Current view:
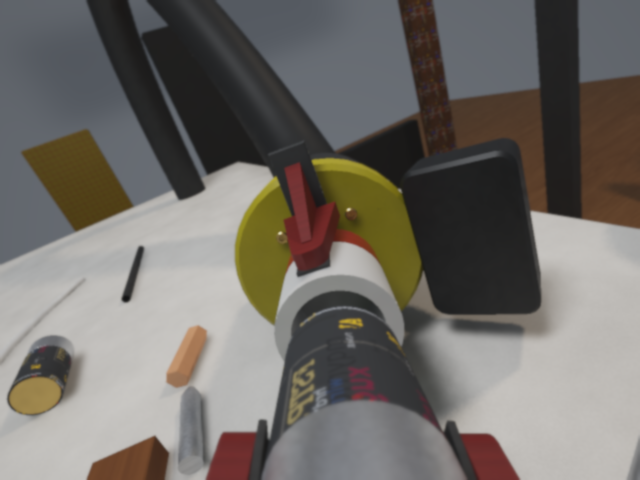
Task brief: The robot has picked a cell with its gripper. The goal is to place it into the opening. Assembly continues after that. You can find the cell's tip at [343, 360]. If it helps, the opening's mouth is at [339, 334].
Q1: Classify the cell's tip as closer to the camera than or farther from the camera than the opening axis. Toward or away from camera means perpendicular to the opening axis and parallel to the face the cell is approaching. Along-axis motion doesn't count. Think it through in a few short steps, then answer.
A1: Tip at [343, 360], opening at [339, 334]
Gap along the axis ≈ 17.4 mm
Pushed straight in, it lands at [339, 320]
Its miss has a component of 14.1 px closer to the camera
Scale that way ≈ 3.19 px/mm
Offset = 14.1 / 3.19 = 4.4 mm
=> closer

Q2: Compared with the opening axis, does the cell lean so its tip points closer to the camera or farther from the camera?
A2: farther

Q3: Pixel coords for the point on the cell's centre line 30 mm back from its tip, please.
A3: [357, 461]

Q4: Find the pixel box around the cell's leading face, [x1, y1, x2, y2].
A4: [285, 305, 400, 411]

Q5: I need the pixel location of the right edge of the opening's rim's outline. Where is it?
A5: [387, 329]

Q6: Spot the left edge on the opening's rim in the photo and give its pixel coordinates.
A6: [291, 338]

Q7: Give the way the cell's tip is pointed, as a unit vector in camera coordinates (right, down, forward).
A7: [-0.01, -0.18, 0.98]

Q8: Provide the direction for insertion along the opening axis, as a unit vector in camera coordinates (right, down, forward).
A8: [-0.01, -0.33, 0.95]
